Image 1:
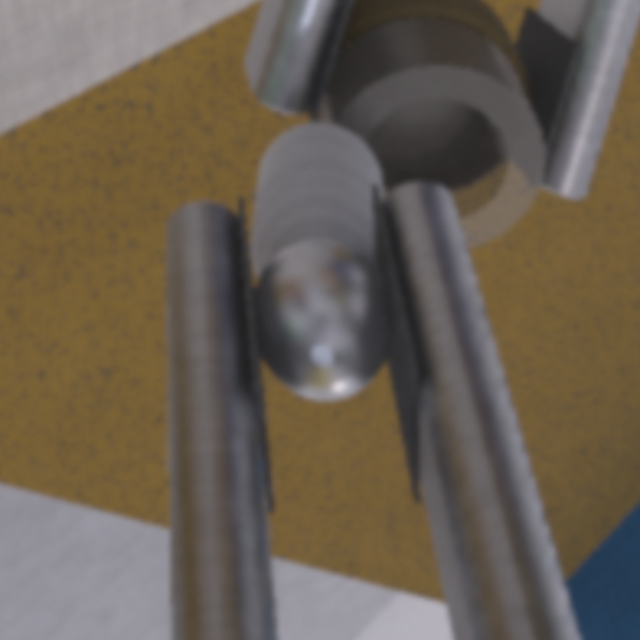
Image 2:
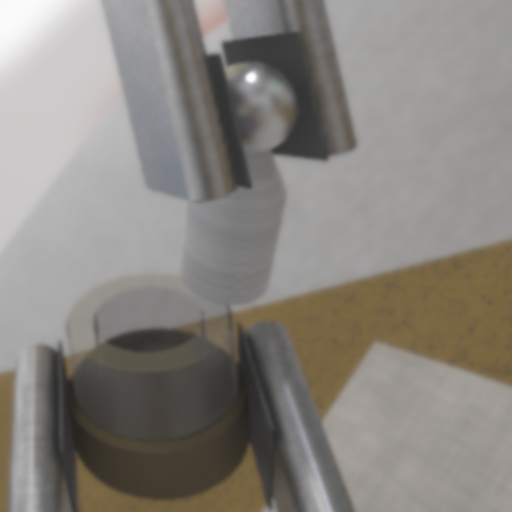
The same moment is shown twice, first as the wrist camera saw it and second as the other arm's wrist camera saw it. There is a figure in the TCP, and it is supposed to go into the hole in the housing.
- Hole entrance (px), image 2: [147, 317]
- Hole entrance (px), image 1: [435, 162]
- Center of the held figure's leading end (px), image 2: [223, 274]
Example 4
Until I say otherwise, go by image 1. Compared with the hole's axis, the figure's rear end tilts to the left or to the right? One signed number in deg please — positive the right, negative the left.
-1
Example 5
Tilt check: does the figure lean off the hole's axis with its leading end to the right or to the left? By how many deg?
1° right
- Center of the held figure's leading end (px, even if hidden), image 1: [319, 182]
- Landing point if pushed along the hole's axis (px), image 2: [224, 290]
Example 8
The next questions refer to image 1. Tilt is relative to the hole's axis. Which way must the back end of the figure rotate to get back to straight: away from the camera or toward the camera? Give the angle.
Away from the camera, 15°
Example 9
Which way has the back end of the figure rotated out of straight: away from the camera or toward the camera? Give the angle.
Toward the camera, 15°
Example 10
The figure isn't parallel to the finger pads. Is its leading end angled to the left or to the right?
Right
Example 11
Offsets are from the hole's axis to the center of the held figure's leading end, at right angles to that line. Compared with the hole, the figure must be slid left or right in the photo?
Right
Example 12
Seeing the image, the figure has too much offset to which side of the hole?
The left
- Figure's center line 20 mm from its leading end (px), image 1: [320, 249]
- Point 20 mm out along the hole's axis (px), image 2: [136, 214]
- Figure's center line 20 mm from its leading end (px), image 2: [237, 185]
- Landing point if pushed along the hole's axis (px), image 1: [317, 166]
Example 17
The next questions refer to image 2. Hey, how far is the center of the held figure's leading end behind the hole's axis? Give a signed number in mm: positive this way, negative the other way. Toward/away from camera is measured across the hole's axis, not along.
7.4
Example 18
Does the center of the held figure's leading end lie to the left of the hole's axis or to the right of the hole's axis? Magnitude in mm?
14.2 mm right
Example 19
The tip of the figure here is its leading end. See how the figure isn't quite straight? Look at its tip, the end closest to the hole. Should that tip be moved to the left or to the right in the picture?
Right
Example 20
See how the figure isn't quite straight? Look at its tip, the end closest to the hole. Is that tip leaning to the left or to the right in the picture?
Left
